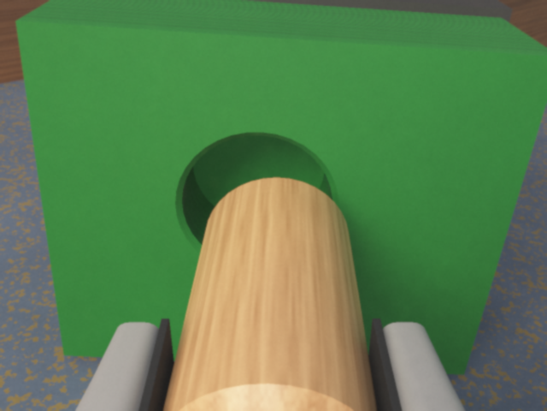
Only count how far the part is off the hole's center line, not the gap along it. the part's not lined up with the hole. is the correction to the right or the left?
to the left
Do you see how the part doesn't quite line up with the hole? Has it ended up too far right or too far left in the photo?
It's ended up too far right.
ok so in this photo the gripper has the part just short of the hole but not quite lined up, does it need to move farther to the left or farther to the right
farther to the left
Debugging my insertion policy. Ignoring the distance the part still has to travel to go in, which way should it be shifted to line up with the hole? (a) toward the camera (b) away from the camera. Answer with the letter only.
a
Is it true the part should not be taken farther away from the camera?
Yes
